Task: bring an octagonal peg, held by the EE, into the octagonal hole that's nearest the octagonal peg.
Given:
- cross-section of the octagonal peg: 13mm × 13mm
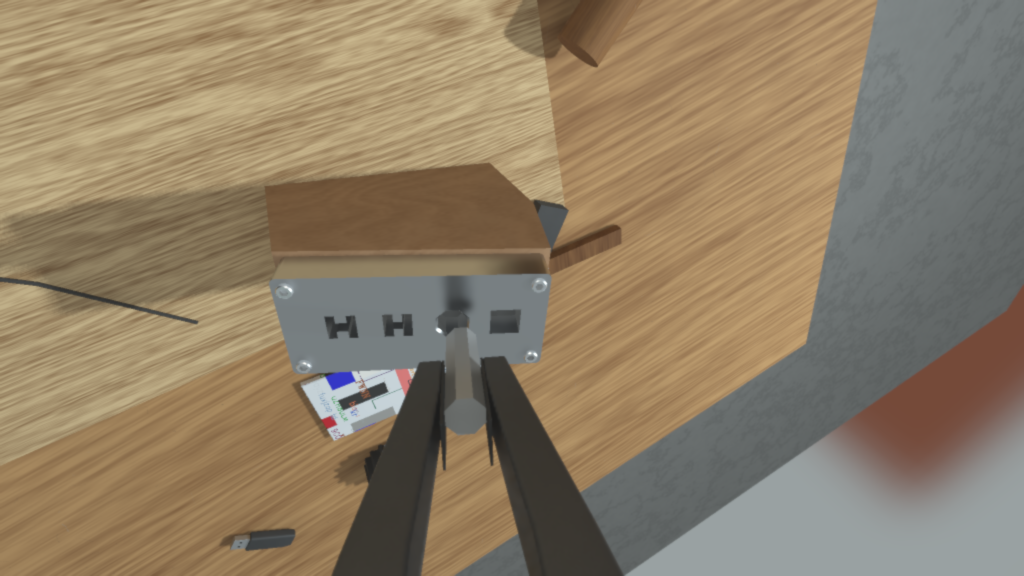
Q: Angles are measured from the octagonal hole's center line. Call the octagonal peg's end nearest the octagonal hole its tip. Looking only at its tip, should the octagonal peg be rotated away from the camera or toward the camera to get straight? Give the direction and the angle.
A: Toward the camera, 19°
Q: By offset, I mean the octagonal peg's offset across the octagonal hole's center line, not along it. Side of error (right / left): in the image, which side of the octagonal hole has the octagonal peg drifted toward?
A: Right
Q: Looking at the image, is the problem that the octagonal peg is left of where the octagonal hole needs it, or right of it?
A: It's right of it.
